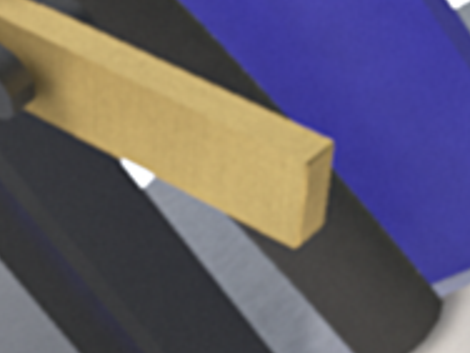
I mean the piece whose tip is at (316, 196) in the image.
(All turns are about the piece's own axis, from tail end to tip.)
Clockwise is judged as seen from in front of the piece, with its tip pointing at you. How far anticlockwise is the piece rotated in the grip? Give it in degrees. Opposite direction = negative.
-14

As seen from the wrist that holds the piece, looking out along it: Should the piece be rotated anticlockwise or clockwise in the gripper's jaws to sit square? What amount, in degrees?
14° clockwise

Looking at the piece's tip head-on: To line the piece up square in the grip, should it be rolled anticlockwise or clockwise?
anticlockwise
